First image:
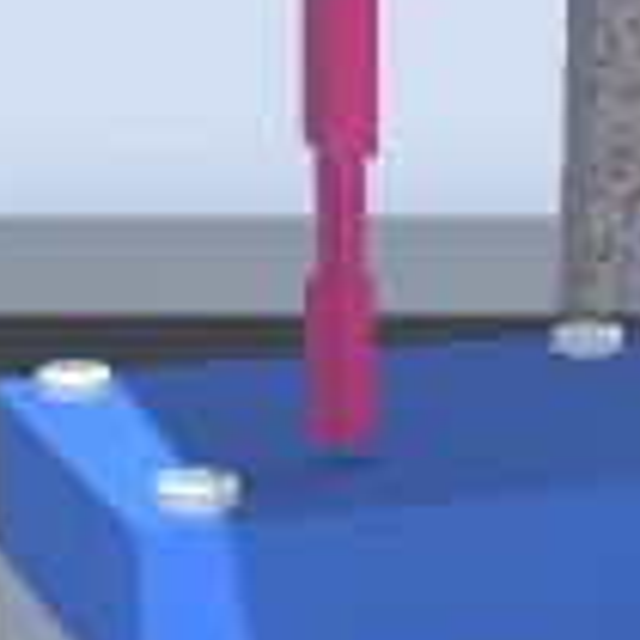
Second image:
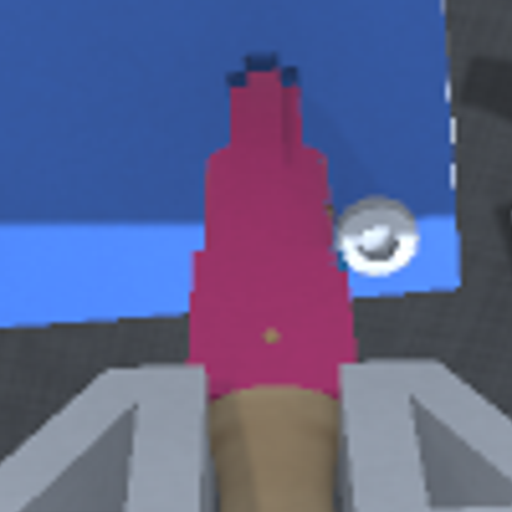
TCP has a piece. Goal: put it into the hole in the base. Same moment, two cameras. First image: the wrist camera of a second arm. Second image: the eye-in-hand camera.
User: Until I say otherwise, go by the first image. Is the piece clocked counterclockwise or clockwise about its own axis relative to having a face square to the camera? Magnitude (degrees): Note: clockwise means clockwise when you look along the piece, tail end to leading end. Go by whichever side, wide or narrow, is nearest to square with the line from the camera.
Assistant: Hard to tell from this view: probably between 3° clockwise and 42° counterclockwise. I'd look again from closer, or from another side.
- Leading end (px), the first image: (340, 436)
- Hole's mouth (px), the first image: (340, 462)
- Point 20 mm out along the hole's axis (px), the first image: (338, 162)
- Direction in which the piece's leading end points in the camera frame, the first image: [0.00, 0.90, 0.44]
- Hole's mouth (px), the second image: (264, 85)
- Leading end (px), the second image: (264, 99)
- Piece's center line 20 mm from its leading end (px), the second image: (269, 283)
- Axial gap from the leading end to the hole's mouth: 1.8 mm
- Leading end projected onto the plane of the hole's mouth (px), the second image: (264, 85)
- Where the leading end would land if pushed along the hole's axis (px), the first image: (341, 462)
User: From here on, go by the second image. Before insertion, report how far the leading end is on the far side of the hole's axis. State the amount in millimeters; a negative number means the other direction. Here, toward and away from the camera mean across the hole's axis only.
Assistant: 0.0
